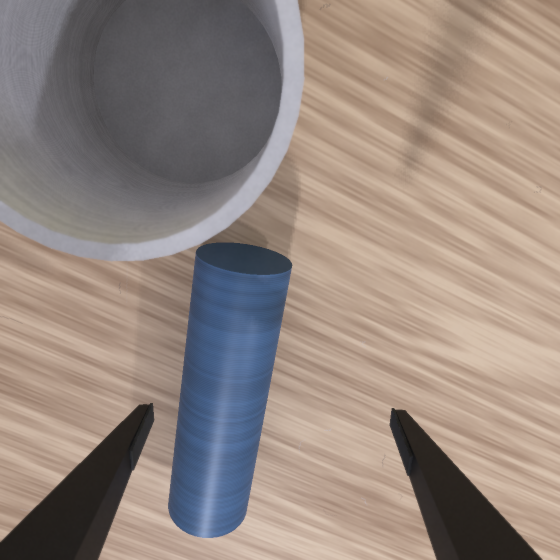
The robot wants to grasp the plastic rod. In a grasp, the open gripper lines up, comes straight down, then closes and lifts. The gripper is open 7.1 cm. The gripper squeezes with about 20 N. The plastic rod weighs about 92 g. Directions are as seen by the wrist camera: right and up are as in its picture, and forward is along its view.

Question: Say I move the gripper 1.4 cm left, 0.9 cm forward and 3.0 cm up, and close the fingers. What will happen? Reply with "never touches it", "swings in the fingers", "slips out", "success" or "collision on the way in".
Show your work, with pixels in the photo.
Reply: Open fingertips: [117, 309] and [339, 314]
Their height above the table: 3.7 cm
Way in: clear.
Between the pads: nothing. They close 0.3 cm short of it.
Answer: never touches it

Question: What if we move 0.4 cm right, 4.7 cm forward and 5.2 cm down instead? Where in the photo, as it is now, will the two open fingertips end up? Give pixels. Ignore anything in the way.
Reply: [194, 507] and [371, 511]

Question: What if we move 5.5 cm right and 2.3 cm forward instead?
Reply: [330, 393] and [533, 397]

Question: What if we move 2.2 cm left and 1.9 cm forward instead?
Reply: [105, 395] and [313, 400]

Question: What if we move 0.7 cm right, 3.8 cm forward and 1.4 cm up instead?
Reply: [199, 345] and [384, 350]

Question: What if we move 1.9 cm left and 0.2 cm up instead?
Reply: [90, 404] and [327, 409]
